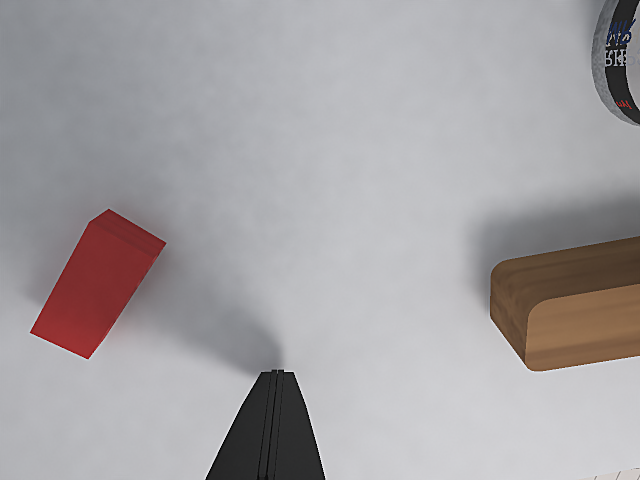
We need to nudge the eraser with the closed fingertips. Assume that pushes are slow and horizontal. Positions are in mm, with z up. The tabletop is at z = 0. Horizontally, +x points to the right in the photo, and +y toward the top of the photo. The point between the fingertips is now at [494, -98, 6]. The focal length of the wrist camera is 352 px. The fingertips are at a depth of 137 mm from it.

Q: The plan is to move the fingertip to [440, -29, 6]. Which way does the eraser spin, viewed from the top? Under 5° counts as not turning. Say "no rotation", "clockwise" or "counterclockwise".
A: counterclockwise
